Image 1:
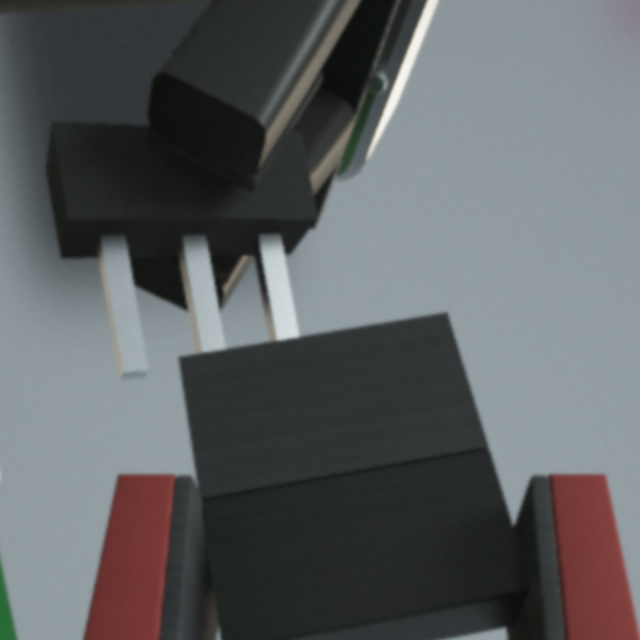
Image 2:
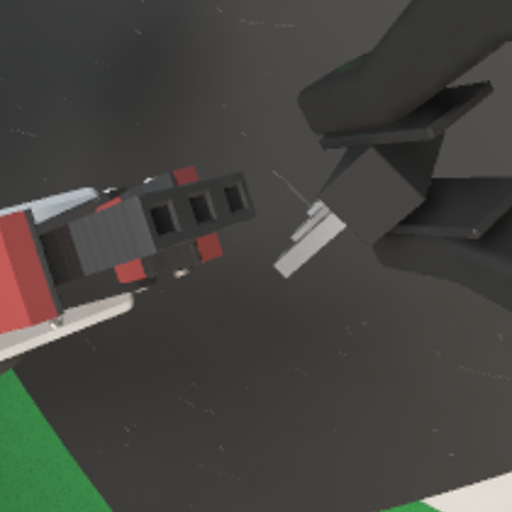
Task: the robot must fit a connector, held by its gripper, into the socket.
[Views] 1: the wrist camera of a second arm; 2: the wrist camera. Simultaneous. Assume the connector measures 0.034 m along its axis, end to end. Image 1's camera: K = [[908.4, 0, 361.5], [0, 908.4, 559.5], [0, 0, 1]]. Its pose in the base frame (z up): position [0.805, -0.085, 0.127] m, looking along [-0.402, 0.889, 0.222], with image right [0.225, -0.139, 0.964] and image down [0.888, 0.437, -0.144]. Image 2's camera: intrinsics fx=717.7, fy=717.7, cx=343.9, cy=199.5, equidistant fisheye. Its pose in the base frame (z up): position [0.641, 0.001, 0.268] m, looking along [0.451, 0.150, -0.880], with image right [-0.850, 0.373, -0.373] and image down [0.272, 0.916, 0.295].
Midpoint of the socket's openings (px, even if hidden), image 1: x=316, y=358
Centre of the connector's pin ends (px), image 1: x=214, y=369
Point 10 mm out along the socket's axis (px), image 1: x=302, y=301
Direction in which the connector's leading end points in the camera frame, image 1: [0.18, 0.98, -0.04]
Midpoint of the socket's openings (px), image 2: x=203, y=207
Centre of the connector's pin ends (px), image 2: x=299, y=239
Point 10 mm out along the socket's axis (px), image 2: x=240, y=194
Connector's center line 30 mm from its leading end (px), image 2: x=398, y=150
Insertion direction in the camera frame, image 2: [-0.84, 0.27, 0.47]
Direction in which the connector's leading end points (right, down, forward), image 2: [-0.66, 0.60, 0.45]
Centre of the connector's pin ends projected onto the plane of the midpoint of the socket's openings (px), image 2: x=260, y=250
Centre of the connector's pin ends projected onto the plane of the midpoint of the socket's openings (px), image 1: x=224, y=428
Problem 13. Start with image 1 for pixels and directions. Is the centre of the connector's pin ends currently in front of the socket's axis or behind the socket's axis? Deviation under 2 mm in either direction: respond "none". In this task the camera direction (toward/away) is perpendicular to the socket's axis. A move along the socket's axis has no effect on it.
Behind
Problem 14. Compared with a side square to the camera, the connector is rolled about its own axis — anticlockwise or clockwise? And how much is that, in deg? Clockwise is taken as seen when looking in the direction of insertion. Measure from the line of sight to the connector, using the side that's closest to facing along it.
Anticlockwise, 17 deg
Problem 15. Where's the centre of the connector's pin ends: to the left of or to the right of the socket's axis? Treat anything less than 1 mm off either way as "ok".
Left
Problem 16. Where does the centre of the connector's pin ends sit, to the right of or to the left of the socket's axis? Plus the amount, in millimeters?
Left, 14 mm
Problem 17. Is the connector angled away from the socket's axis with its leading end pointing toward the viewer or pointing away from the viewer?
Away
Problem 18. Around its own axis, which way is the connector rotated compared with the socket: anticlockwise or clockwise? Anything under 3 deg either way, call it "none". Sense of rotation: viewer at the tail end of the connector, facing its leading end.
Anticlockwise
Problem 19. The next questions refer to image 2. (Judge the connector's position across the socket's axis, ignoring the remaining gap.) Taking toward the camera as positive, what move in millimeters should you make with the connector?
14 mm
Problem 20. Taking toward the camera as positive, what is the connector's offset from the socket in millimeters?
-14 mm
